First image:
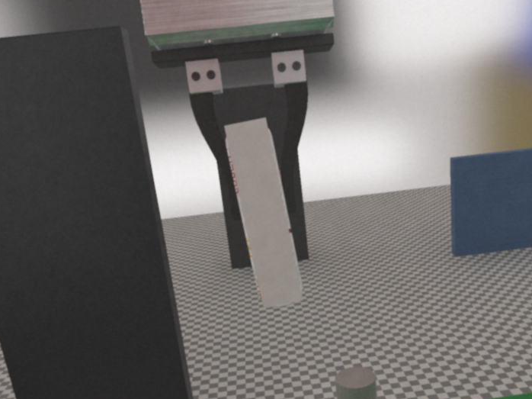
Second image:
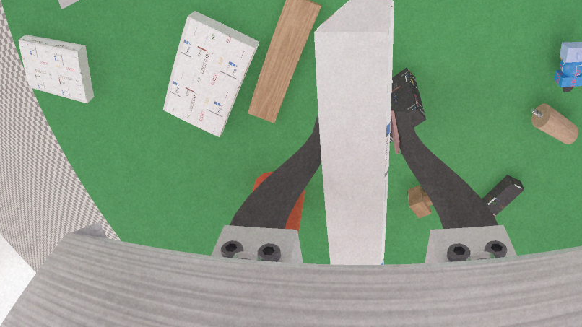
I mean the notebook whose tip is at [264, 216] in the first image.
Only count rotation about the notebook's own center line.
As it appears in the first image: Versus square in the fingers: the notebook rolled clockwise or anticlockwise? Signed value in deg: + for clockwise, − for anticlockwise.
-5
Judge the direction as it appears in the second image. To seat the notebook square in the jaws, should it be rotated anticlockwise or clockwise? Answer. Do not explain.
Anticlockwise
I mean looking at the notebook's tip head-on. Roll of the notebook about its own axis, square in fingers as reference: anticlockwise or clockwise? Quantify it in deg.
Anticlockwise, 5 deg
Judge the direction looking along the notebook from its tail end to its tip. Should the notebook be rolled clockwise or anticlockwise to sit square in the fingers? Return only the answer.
Anticlockwise
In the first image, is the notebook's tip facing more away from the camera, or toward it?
Toward
